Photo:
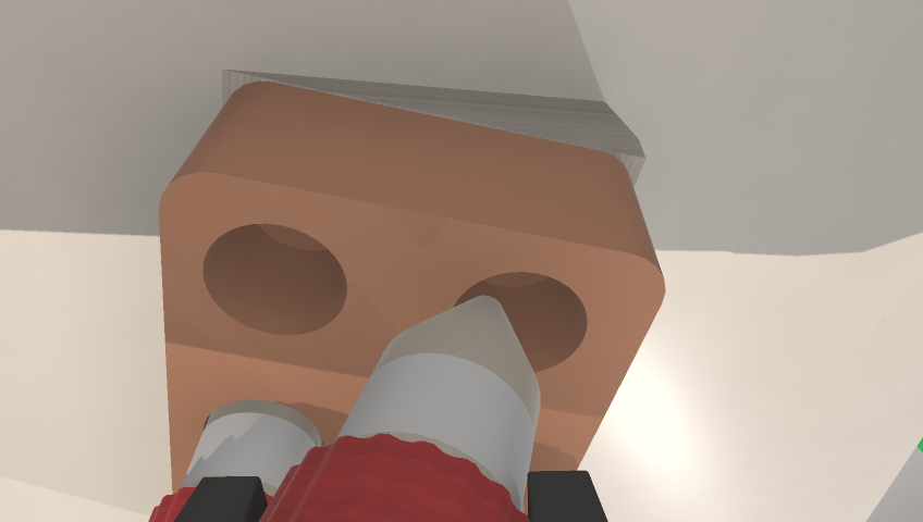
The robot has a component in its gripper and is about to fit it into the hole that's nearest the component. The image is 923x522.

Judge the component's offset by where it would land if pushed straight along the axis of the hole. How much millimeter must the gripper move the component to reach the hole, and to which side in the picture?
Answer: 6 mm to the right
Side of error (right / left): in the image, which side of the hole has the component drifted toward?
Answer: Left
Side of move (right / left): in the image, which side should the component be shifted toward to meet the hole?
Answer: Right
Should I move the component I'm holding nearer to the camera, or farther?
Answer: I should move it farther.
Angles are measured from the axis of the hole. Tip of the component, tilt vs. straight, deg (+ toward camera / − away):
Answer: -9°
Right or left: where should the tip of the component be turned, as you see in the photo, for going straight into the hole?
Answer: left
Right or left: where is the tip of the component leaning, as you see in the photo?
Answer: right
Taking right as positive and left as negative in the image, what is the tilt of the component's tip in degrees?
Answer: 11°
